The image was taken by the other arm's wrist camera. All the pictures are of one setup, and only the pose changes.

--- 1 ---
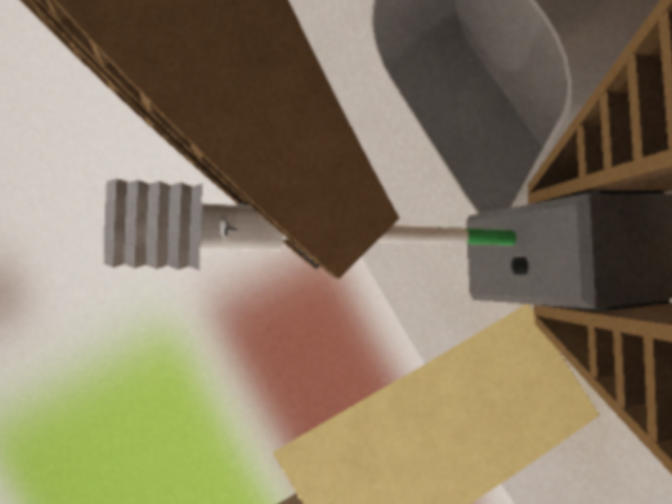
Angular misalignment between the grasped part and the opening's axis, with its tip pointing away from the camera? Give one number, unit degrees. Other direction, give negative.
-1
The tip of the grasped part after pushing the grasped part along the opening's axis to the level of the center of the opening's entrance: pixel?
(518, 237)
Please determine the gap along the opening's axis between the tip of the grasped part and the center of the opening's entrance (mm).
1.3 mm

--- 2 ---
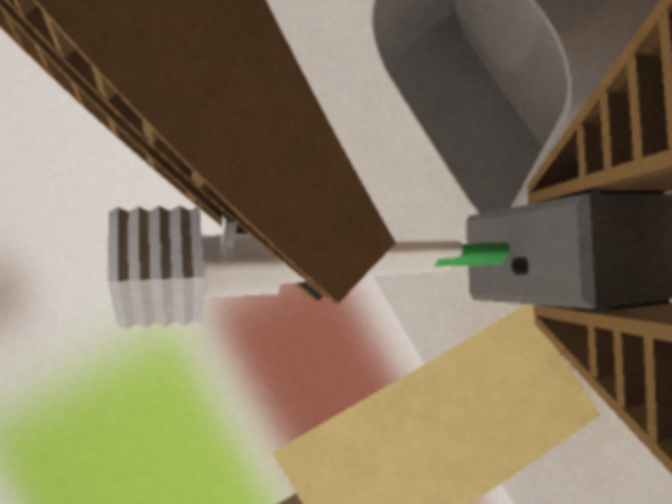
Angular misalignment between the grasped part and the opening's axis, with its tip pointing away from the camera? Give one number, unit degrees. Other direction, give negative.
0
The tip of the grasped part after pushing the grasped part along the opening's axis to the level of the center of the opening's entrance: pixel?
(510, 252)
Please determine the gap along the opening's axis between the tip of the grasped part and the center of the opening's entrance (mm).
1.2 mm

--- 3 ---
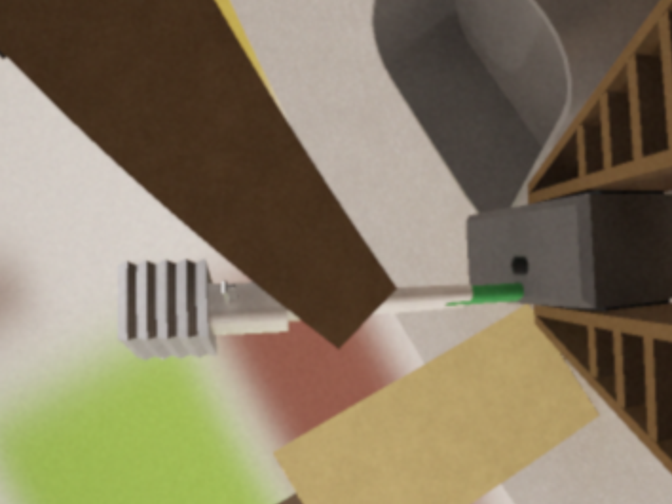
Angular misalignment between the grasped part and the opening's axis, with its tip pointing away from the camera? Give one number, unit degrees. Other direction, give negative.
-9
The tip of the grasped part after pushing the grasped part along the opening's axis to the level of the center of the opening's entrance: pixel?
(521, 291)
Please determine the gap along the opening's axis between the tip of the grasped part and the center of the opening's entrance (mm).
0.4 mm

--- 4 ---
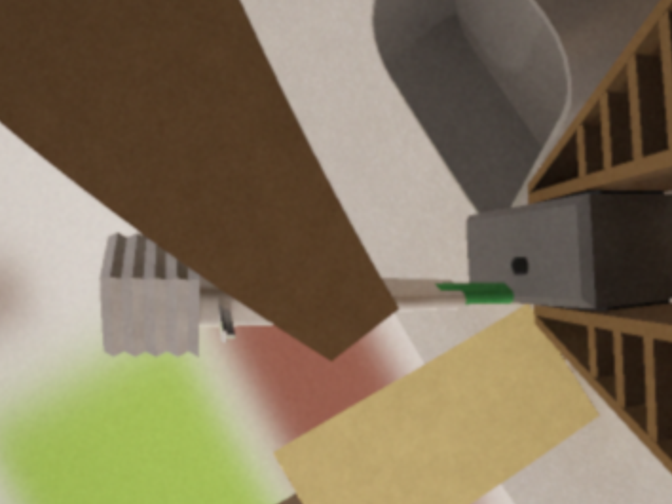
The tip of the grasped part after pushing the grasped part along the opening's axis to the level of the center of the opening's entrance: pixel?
(520, 291)
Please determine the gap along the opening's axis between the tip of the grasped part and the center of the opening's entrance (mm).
2.1 mm

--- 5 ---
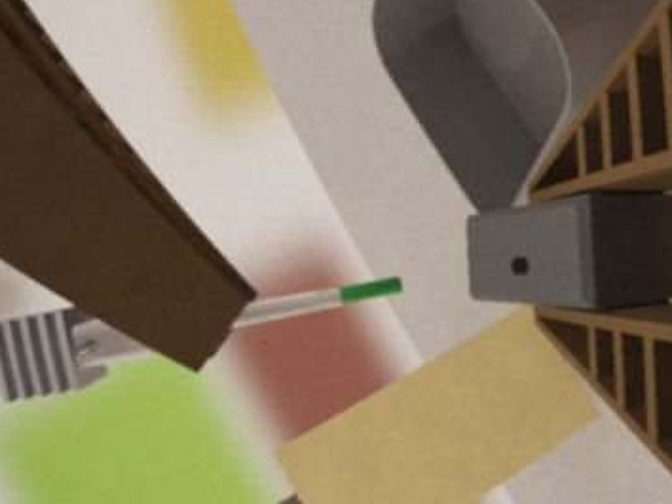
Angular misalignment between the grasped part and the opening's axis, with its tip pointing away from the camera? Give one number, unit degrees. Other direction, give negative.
-13
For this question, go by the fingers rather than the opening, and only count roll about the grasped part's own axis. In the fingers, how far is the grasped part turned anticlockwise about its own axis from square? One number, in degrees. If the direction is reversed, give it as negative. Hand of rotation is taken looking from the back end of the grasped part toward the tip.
0
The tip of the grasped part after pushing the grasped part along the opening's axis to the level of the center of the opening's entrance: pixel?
(526, 275)
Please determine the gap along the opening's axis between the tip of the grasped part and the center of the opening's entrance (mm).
18.4 mm

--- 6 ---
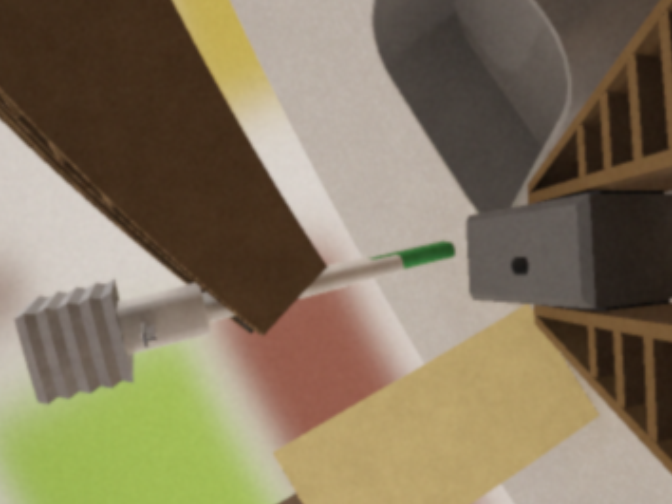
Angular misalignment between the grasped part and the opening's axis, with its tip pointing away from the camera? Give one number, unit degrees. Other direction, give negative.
0
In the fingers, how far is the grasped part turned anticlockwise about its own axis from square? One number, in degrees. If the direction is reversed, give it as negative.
-10
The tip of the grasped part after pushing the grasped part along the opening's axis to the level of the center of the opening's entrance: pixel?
(527, 245)
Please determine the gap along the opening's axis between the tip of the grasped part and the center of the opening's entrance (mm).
11.7 mm
